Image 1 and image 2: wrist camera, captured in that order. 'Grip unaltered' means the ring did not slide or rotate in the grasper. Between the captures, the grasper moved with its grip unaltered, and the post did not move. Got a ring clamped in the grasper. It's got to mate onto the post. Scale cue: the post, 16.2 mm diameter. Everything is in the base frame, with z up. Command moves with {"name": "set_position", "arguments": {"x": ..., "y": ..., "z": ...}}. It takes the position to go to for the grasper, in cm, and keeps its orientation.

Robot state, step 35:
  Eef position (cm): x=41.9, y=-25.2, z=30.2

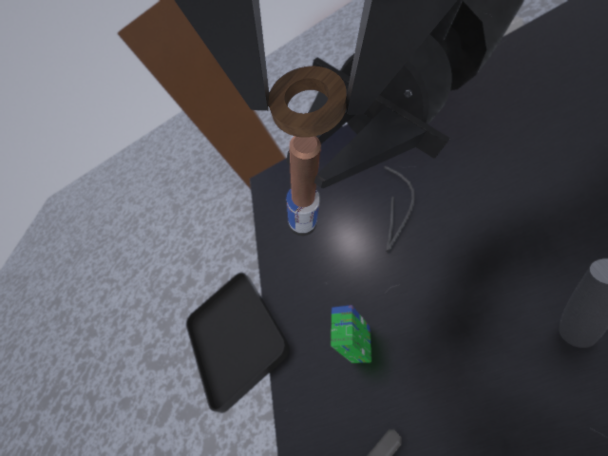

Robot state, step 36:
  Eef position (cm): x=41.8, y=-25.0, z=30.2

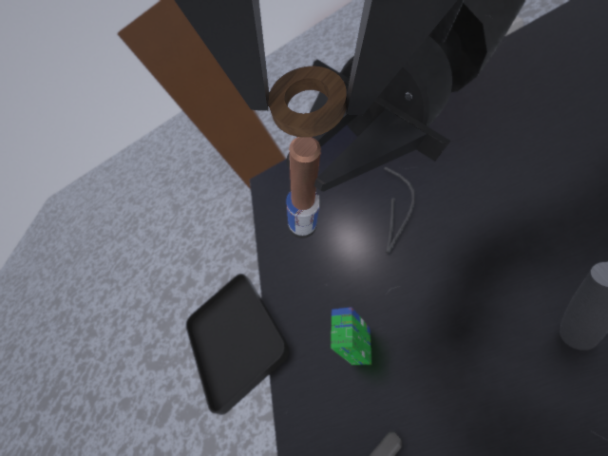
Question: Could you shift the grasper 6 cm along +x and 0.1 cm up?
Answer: {"name": "set_position", "arguments": {"x": 47.8, "y": -25.0, "z": 30.3}}

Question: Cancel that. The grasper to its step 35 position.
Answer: {"name": "set_position", "arguments": {"x": 41.9, "y": -25.2, "z": 30.2}}
